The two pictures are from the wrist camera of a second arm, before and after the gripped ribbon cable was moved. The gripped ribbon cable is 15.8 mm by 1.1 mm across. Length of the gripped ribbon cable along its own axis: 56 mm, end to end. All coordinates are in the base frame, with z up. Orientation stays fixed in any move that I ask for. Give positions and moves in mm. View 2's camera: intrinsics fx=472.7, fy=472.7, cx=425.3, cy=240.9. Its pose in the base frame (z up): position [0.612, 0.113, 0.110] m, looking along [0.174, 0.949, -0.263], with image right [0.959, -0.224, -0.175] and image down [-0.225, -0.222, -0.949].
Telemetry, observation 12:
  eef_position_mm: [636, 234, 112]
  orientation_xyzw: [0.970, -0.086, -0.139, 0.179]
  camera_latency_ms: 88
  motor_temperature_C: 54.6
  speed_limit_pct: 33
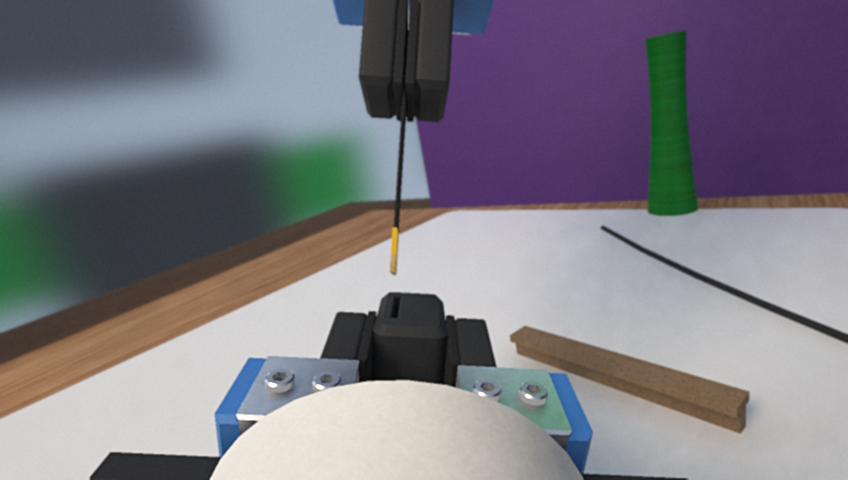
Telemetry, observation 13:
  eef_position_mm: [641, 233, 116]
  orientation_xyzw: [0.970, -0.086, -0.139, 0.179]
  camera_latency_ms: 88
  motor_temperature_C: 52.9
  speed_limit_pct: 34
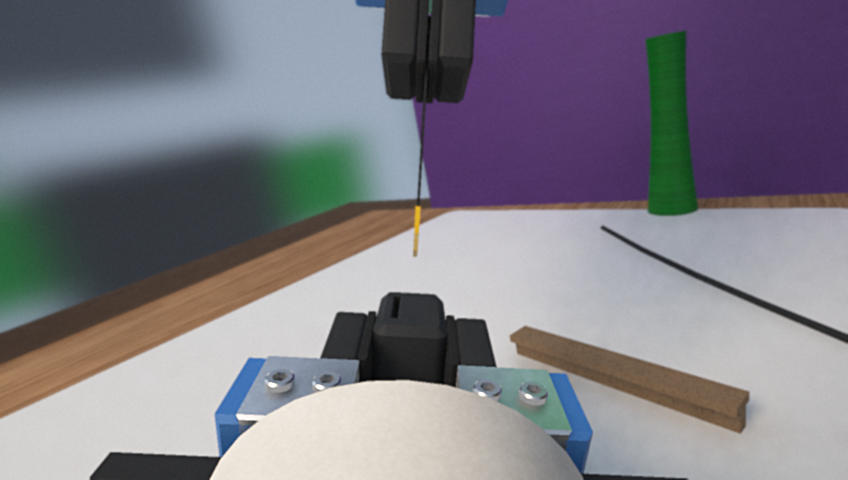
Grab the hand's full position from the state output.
[641, 233, 116]
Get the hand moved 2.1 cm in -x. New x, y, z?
[620, 233, 116]
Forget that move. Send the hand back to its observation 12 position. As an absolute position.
[636, 234, 112]
